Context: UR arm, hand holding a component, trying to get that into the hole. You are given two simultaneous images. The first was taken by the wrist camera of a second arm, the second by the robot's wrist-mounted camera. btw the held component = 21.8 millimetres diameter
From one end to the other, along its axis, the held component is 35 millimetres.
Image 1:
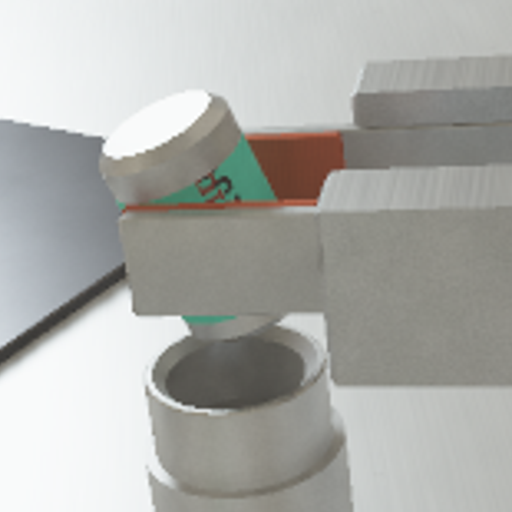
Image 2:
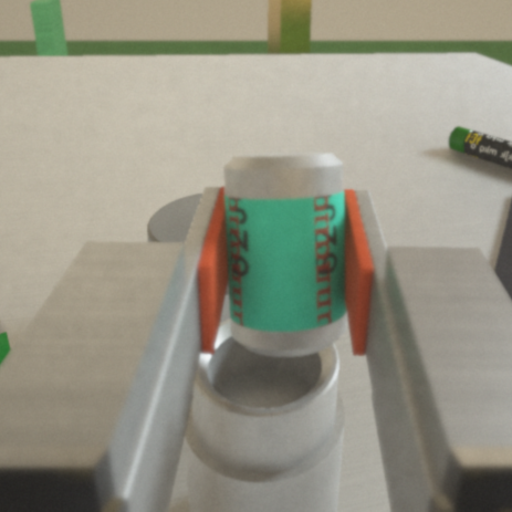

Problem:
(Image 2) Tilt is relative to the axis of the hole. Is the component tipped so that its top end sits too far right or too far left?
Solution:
left
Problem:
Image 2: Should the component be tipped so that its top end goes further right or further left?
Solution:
right
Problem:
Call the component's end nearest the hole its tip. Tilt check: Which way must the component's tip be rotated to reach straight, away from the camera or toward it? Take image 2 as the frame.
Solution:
The tip must be rotated 19° away from the camera.
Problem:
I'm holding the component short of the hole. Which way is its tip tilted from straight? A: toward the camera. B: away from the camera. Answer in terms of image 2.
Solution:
A
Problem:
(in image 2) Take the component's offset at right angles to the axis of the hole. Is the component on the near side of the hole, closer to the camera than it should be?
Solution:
Yes
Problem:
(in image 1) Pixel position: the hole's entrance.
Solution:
(234, 364)
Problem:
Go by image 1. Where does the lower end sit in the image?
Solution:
(254, 308)
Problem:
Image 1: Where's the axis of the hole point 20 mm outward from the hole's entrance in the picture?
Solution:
(218, 253)
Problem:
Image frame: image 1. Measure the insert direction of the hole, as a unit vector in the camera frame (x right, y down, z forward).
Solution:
[0.12, 0.83, 0.54]
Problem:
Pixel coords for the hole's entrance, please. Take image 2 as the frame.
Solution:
(265, 356)
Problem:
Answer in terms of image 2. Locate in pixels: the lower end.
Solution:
(289, 337)
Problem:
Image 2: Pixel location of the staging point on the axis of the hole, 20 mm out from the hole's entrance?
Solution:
(265, 271)
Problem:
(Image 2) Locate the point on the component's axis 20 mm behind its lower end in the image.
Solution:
(285, 233)
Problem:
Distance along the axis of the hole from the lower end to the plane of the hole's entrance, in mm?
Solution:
7.6 mm
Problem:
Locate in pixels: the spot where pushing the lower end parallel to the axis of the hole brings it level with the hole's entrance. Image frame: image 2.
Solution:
(288, 368)
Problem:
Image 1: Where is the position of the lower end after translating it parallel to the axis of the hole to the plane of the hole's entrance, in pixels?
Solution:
(259, 349)
